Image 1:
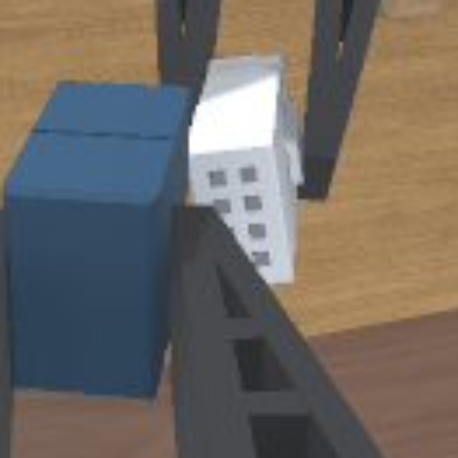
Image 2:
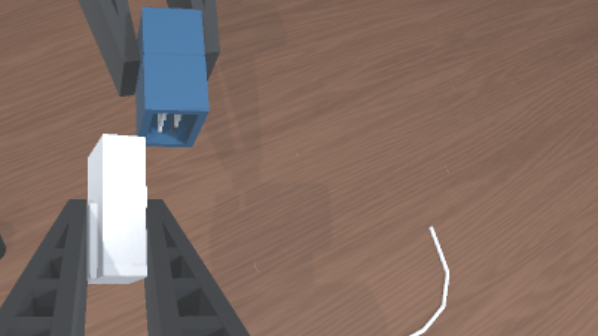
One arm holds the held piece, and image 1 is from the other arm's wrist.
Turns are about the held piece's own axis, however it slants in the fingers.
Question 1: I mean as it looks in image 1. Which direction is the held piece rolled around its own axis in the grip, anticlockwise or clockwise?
anticlockwise
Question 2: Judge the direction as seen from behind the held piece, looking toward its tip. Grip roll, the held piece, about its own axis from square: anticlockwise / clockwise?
clockwise
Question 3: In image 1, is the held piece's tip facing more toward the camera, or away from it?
toward
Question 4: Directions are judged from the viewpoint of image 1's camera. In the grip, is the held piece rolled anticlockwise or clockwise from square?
anticlockwise
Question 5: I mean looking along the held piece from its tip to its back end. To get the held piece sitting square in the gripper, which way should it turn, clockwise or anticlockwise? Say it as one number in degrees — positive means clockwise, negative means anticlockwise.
13.8
